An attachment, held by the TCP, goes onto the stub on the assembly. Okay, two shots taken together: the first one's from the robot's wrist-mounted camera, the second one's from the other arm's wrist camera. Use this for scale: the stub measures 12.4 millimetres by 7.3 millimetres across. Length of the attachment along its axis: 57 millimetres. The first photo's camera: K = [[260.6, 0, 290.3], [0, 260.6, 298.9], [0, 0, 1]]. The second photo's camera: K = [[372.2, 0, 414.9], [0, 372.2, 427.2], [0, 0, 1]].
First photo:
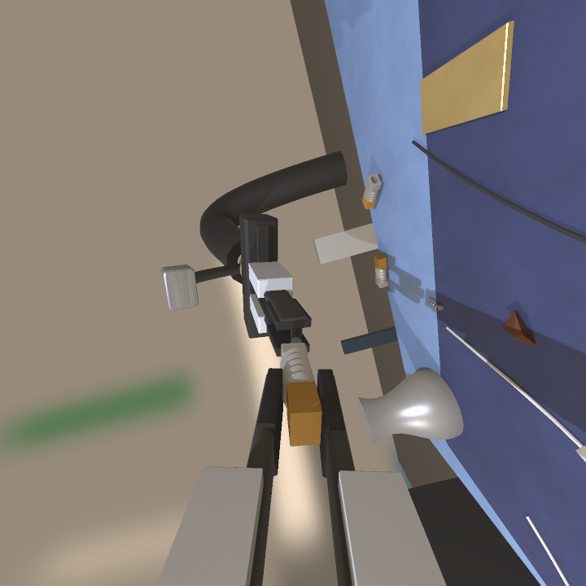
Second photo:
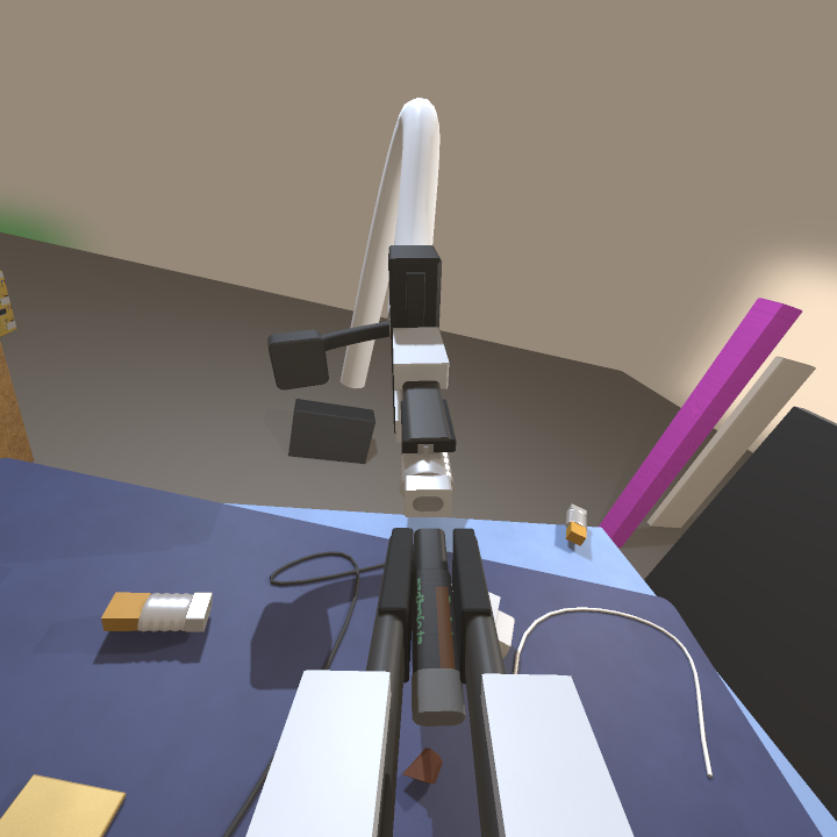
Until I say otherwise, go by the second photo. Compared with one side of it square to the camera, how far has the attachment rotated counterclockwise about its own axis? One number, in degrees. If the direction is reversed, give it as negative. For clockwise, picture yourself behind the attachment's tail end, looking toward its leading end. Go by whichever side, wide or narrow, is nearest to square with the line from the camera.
5
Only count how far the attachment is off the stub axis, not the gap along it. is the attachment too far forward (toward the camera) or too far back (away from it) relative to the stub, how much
too far forward, 1.5 mm
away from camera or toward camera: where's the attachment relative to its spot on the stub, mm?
toward camera, 1.5 mm
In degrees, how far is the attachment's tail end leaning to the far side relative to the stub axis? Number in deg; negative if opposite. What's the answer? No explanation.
7
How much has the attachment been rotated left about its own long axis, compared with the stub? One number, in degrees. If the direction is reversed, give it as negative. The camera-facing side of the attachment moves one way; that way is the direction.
-1
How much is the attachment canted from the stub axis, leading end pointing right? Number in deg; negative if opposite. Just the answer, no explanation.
1
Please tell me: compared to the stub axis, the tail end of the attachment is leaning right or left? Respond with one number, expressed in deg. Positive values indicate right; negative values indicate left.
-1
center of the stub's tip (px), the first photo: [295, 345]
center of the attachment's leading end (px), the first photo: [293, 357]
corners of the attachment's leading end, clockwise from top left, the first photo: [280, 343], [305, 342], [304, 370], [281, 371]
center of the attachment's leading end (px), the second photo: [428, 504]
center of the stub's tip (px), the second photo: [429, 534]
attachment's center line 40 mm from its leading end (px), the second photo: [424, 454]
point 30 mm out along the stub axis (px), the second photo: [426, 482]
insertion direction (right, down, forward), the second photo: [0.01, 0.57, -0.82]
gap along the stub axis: 0.0148 m
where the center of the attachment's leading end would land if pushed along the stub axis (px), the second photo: [429, 531]
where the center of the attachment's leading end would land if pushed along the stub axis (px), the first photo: [293, 345]
